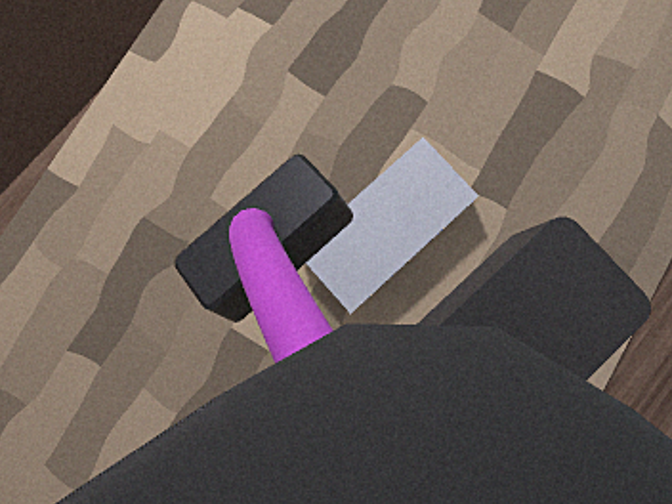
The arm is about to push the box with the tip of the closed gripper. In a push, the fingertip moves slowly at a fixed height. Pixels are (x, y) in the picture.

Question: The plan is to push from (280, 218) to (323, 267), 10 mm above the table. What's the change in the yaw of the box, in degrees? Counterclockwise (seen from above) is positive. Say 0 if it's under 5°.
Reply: 16
